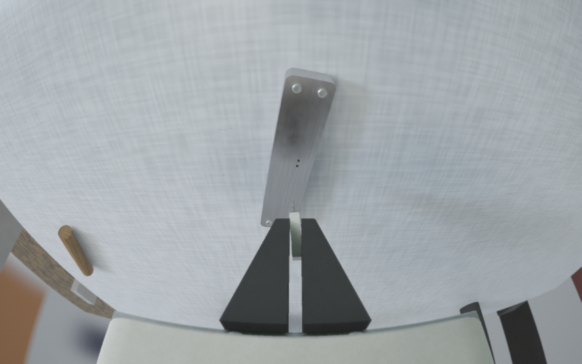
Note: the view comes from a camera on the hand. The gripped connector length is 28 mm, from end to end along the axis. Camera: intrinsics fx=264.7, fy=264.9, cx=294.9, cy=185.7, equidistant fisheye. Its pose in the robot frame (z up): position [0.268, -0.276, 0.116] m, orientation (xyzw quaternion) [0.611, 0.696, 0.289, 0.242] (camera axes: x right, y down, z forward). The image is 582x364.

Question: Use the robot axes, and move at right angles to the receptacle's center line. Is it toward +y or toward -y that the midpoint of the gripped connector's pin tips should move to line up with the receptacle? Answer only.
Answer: +y

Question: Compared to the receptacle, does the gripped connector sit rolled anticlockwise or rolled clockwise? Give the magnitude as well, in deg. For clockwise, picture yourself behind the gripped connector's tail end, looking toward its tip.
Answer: Hard to tell from this view: somewhere between 6 degrees clockwise and 29 degrees anticlockwise. I'd look again from closer, or from another side.

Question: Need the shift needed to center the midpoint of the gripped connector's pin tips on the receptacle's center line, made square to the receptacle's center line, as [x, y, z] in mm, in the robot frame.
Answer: [-9.6, 1.3, 0.0]

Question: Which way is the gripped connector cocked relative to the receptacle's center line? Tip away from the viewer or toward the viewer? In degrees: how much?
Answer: toward, 17 degrees

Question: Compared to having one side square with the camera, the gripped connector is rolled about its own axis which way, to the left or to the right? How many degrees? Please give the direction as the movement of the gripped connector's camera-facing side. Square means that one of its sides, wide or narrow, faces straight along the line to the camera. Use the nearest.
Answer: Hard to tell from this view: somewhere between 5 degrees left and 29 degrees right. I'd look again from closer, or from another side.

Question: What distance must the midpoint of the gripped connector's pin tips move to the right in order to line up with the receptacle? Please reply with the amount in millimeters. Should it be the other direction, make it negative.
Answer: 2.8

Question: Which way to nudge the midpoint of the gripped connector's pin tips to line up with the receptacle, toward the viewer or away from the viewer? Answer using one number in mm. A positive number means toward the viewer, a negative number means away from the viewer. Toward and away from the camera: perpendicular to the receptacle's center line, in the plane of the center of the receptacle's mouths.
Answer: 9.3

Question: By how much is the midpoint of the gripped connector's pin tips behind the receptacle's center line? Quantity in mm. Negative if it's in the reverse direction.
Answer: 9.3

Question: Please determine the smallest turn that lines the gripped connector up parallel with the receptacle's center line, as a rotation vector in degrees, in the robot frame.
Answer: [5, -17, 0]
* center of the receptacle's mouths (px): x=297, y=163
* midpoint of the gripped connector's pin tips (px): x=293, y=202
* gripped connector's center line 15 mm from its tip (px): x=295, y=231
